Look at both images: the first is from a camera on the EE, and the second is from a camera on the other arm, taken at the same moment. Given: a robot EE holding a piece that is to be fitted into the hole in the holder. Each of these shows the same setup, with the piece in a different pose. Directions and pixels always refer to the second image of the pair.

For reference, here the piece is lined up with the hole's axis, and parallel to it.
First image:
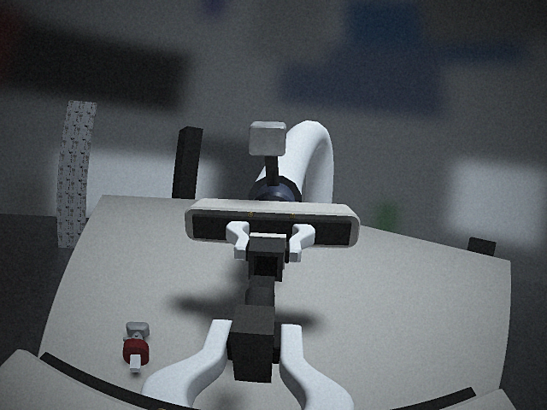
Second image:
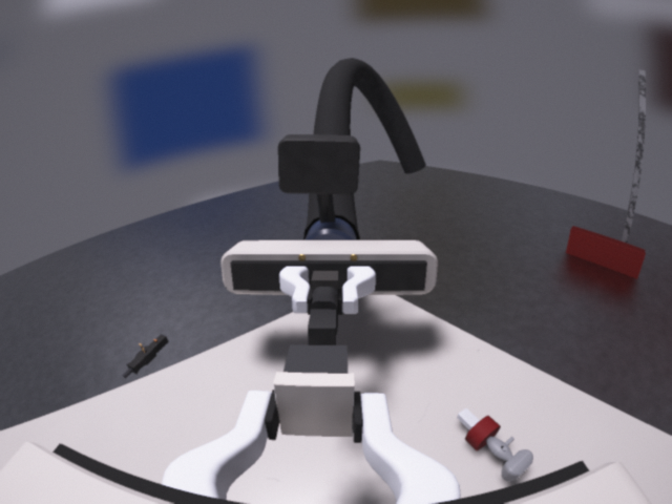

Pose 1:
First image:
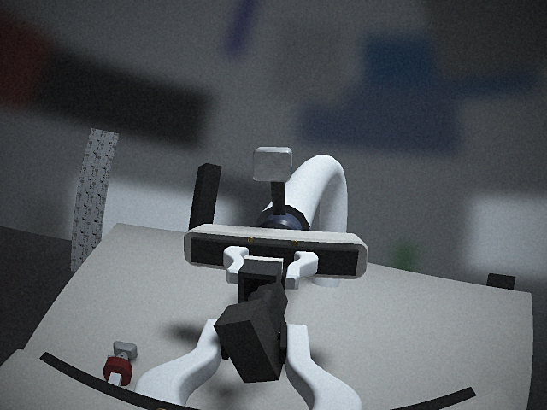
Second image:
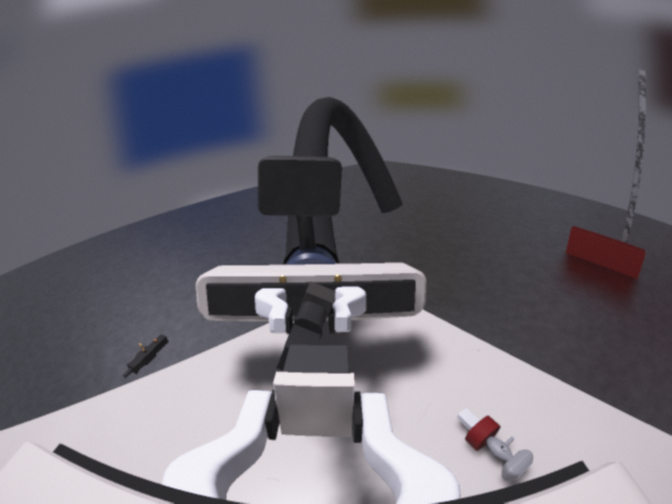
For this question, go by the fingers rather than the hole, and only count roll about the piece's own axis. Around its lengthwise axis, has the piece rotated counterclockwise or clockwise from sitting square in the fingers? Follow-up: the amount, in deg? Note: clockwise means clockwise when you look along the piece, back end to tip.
22° counterclockwise

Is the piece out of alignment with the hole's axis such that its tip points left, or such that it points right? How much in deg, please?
4° left

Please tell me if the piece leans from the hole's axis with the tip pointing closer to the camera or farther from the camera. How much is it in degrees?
1° closer

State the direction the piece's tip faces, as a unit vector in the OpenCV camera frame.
[-0.08, 0.24, -0.97]

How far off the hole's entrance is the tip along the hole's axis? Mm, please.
2 mm

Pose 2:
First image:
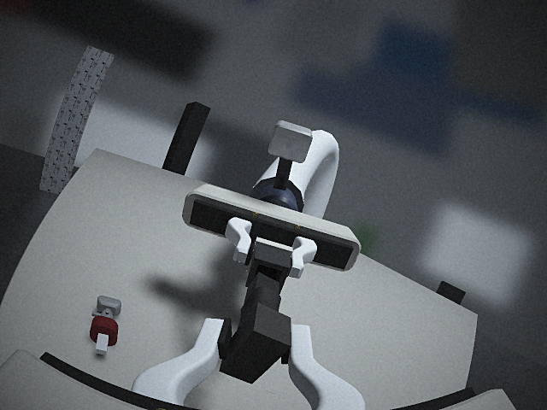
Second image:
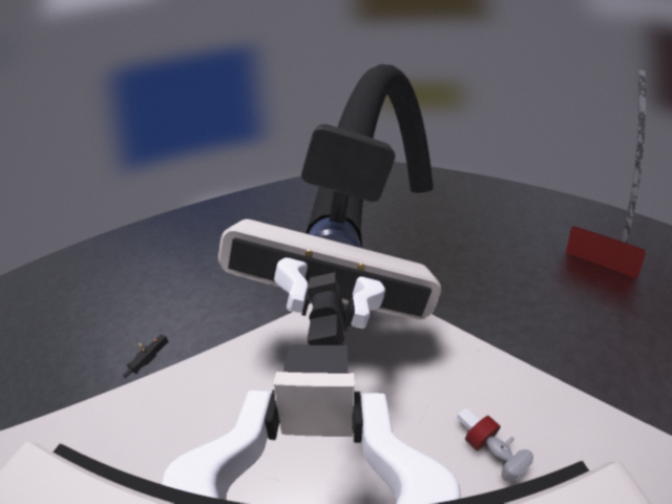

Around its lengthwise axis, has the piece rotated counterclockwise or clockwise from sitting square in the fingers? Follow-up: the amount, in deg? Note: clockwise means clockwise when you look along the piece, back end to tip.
28° clockwise

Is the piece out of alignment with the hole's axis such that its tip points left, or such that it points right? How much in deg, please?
0°

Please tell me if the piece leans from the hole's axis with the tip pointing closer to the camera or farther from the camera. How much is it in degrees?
0°

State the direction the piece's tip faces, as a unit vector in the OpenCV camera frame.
[-0.01, 0.27, -0.96]

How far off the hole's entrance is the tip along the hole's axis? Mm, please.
10 mm

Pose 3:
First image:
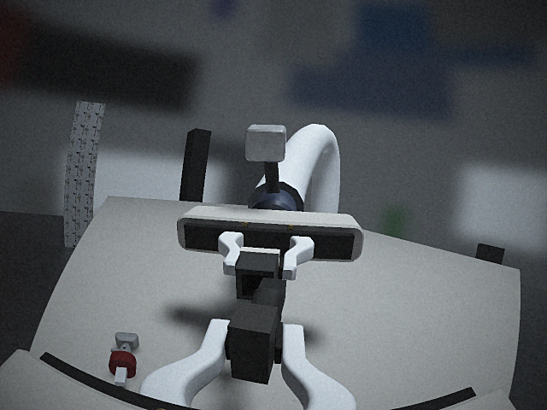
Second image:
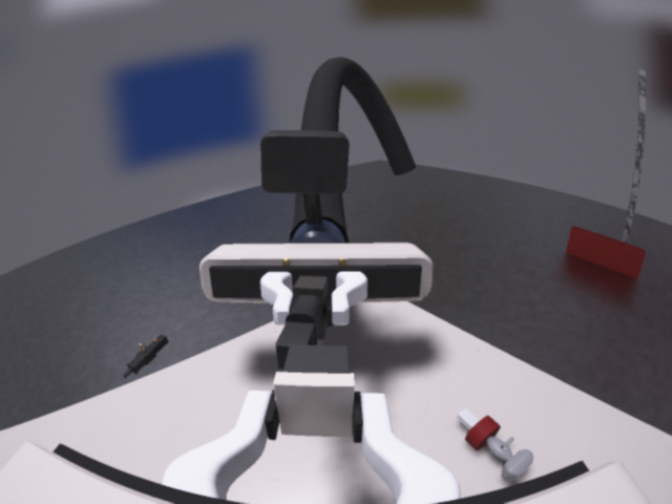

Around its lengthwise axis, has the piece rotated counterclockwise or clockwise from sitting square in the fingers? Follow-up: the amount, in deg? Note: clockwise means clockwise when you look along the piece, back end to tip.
0°

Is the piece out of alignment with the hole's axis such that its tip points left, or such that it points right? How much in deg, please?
6° left

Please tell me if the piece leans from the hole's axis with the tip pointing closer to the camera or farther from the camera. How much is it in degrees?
3° farther

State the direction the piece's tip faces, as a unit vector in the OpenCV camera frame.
[-0.11, 0.29, -0.95]

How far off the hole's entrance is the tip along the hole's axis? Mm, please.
3 mm

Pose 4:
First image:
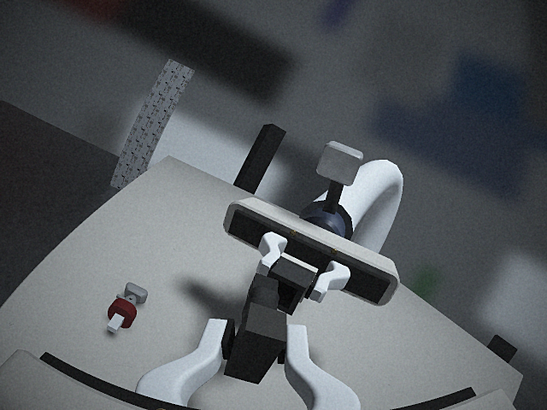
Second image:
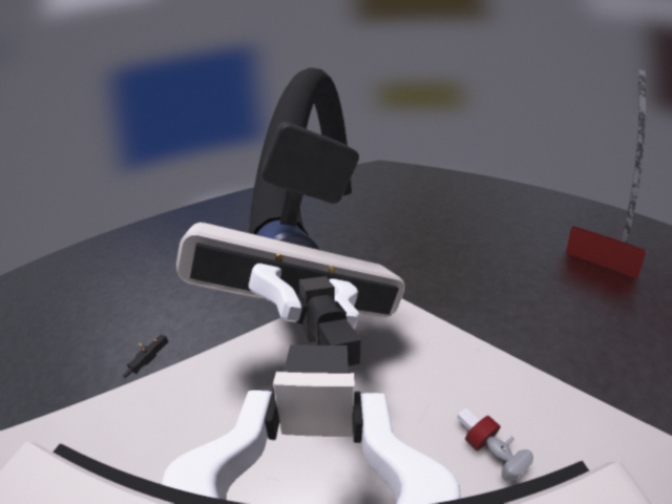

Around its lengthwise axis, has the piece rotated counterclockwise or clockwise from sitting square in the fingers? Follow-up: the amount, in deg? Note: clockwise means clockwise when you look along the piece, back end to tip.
19° clockwise

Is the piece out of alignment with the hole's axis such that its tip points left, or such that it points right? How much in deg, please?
18° right

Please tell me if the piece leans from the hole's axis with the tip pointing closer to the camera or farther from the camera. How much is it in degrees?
1° closer

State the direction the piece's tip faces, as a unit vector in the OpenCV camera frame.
[0.31, 0.25, -0.92]

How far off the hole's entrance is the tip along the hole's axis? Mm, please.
4 mm
